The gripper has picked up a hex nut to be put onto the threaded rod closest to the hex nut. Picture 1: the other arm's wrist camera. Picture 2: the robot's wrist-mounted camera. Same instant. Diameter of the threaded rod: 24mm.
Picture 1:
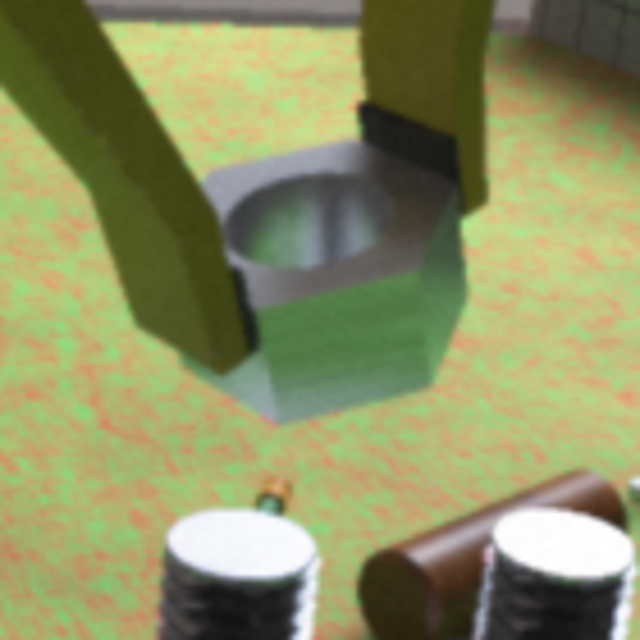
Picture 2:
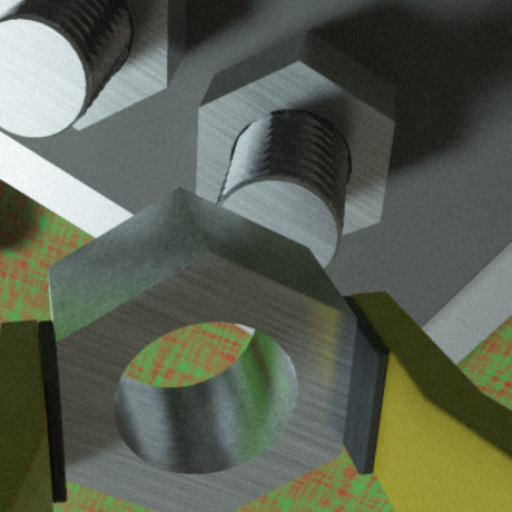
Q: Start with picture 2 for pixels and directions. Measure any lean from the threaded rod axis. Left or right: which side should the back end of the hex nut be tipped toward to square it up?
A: Left

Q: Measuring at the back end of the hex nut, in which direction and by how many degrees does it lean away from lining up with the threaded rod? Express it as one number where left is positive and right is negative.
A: -20°

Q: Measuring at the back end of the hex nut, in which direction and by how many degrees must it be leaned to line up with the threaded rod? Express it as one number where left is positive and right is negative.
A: +20°

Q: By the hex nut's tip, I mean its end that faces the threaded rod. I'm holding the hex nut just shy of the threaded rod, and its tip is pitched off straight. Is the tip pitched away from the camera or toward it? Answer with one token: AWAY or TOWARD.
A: AWAY

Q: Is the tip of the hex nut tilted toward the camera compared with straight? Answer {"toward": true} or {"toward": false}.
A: {"toward": false}

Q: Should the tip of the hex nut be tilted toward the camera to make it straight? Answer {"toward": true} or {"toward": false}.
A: {"toward": true}

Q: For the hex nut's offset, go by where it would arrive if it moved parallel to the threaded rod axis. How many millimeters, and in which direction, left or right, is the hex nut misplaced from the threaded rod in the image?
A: 11.3 mm, left

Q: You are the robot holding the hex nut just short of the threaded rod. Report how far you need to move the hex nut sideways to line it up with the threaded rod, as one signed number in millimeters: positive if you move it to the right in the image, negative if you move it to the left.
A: +11.3 mm

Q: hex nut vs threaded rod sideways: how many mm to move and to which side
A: 11.3 mm, right
